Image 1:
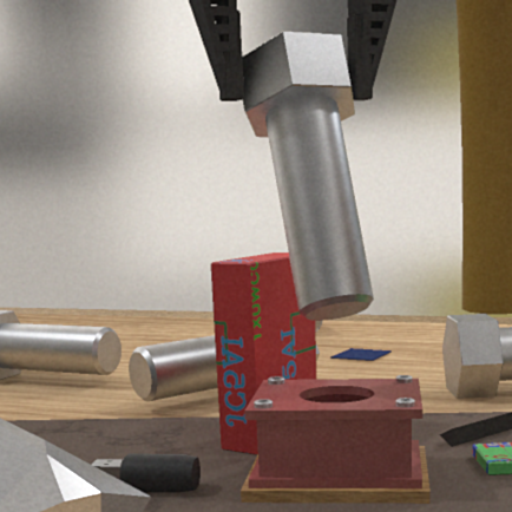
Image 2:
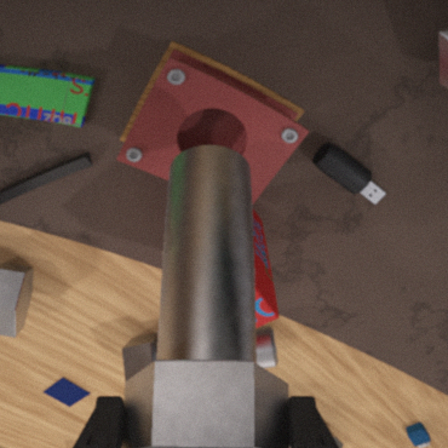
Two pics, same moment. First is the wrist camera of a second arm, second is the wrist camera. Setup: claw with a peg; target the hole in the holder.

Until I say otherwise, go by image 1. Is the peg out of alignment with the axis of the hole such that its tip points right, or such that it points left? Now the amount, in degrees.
9 degrees right
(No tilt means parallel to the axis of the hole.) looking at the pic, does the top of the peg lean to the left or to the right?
left
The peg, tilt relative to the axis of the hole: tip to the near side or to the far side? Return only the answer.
near side
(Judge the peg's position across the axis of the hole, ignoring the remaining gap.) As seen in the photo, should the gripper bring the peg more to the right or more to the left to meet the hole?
It should bring it more to the left.
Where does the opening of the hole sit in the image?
(336, 393)
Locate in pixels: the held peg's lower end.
(337, 311)
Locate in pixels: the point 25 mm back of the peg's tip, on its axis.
(324, 241)
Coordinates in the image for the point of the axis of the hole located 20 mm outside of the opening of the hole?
(335, 337)
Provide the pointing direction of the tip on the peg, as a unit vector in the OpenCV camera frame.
[0.17, 0.98, -0.12]
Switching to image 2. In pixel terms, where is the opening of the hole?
(212, 139)
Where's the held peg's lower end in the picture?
(210, 168)
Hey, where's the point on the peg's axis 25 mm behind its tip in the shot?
(209, 228)
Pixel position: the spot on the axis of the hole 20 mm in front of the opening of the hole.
(212, 158)
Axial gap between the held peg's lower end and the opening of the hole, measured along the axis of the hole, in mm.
28.9 mm
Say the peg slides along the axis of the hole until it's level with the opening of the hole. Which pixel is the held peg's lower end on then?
(209, 139)
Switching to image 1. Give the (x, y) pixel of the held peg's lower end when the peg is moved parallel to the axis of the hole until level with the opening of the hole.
(339, 393)
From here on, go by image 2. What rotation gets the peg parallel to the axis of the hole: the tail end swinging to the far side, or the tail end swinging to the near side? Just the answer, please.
near side
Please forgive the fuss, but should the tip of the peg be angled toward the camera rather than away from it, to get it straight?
No
